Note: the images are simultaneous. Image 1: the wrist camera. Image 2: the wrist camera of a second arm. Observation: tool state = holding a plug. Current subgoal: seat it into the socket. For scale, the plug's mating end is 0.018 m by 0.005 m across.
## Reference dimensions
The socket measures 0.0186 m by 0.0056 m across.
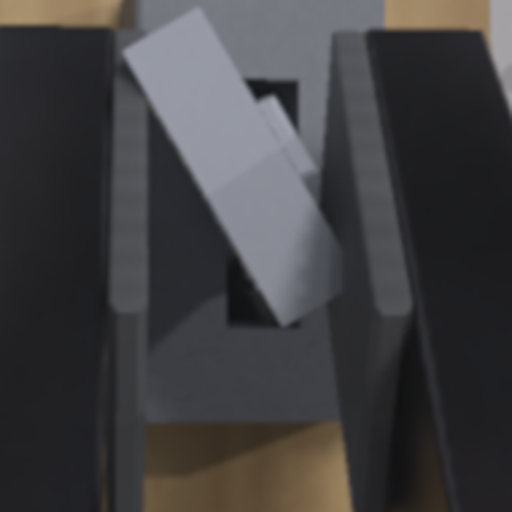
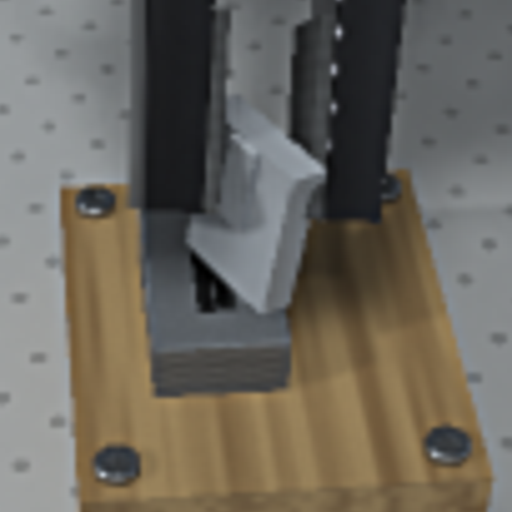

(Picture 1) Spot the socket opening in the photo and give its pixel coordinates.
(262, 202)
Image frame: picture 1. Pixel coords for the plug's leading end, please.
(221, 162)
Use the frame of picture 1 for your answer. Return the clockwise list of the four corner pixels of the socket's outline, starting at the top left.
(226, 78), (298, 79), (299, 328), (225, 328)
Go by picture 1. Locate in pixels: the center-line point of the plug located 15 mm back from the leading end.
(232, 164)
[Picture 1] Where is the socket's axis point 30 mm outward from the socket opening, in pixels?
(364, 195)
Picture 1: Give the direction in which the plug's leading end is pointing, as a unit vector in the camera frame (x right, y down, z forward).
[0.01, 0.08, 1.00]
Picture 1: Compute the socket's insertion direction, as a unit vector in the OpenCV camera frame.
[-0.13, 0.12, 0.98]
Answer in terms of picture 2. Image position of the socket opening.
(211, 267)
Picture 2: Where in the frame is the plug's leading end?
(236, 275)
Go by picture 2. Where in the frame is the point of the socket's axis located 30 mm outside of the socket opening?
(216, 102)
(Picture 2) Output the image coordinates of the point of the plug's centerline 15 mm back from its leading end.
(254, 192)
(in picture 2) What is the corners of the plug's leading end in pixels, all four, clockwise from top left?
(186, 245), (213, 235), (288, 306), (261, 317)
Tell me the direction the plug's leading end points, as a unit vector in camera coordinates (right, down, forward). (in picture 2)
[-0.13, 0.73, 0.67]
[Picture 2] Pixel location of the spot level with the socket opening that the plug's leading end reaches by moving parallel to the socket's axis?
(236, 280)
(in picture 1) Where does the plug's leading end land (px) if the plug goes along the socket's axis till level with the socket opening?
(219, 162)
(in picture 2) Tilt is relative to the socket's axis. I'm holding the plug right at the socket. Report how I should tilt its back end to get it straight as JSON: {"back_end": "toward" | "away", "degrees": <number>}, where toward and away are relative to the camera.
{"back_end": "toward", "degrees": 4}
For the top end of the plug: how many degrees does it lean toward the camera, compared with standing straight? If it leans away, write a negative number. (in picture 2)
-4°
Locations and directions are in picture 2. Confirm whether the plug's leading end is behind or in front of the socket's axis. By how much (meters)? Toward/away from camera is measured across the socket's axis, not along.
0.0025 m in front
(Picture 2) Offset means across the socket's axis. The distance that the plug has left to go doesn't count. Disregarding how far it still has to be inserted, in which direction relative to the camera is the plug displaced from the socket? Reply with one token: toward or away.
toward
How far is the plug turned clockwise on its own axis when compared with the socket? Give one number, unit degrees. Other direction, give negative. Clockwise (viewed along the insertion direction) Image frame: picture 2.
-31
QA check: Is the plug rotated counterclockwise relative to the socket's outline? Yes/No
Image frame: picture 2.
Yes
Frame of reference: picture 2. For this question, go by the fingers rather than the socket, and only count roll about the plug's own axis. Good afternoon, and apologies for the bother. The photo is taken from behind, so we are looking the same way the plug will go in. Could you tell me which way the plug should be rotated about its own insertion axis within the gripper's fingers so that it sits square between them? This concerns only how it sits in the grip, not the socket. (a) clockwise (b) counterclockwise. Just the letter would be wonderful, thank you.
a
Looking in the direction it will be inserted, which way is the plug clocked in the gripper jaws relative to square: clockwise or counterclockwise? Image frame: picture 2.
Counterclockwise
